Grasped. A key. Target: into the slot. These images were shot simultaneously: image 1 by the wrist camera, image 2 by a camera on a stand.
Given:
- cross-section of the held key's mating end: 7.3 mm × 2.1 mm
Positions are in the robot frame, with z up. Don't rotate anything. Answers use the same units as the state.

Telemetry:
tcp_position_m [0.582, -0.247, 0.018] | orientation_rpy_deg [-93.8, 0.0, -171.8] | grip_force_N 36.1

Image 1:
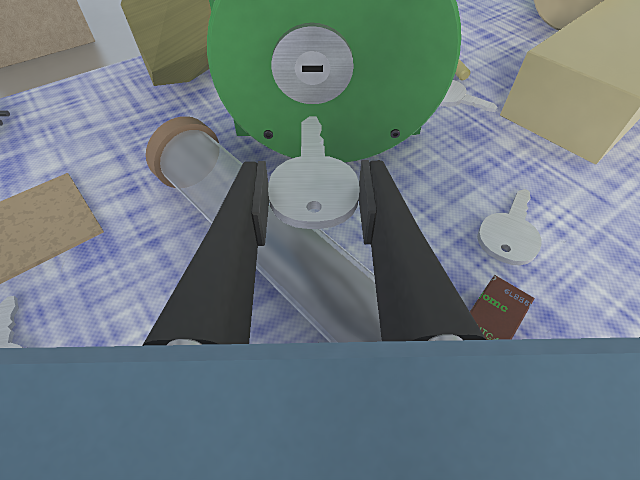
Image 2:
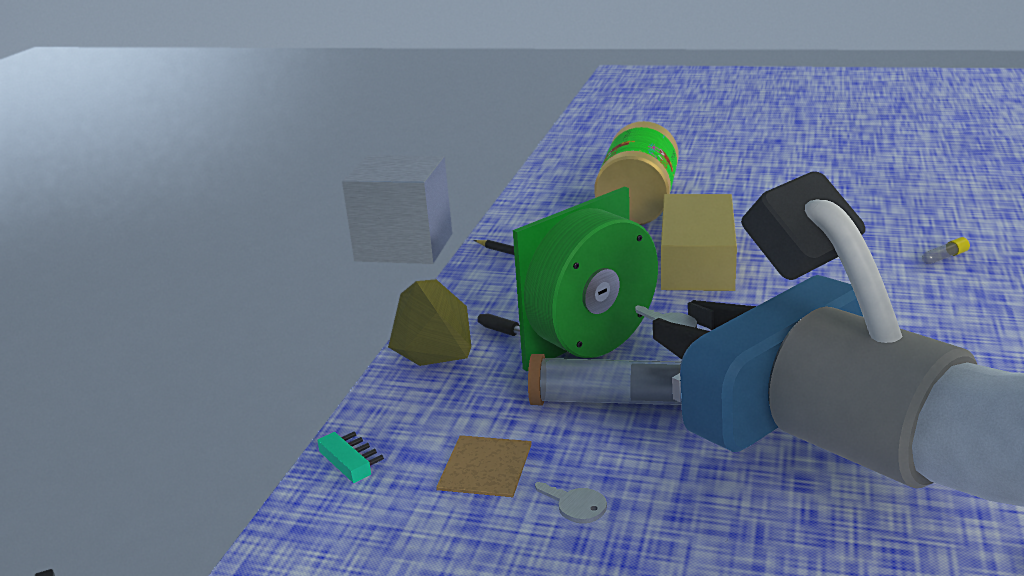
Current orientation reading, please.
[-93.8, 0.0, -171.8]
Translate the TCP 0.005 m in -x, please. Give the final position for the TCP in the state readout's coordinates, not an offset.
[0.577, -0.247, 0.018]
